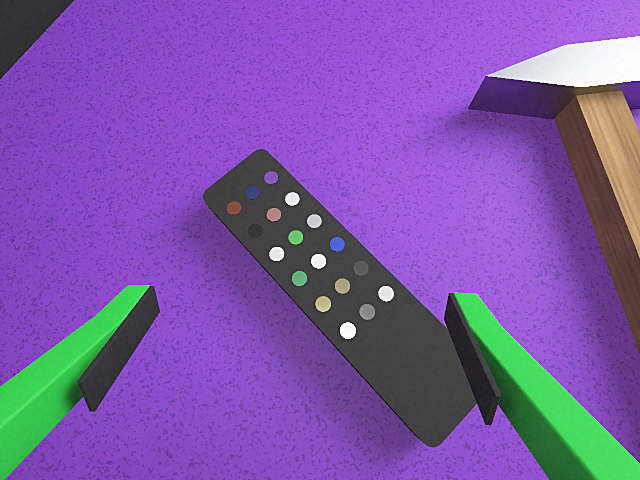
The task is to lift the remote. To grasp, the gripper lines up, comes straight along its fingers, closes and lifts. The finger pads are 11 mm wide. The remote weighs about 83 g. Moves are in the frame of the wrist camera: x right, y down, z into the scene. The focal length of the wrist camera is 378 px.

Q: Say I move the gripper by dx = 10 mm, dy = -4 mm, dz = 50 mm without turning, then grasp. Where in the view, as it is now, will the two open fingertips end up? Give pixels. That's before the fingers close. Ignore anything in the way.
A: (223, 273) and (430, 277)

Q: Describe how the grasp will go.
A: It slips out of the fingers as they lift.

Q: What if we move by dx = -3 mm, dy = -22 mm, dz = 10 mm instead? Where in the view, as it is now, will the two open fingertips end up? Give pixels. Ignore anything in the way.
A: (161, 233) and (428, 239)

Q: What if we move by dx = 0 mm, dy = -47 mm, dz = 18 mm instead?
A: (177, 169) and (430, 173)

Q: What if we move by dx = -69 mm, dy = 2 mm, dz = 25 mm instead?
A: (13, 293) and (251, 299)
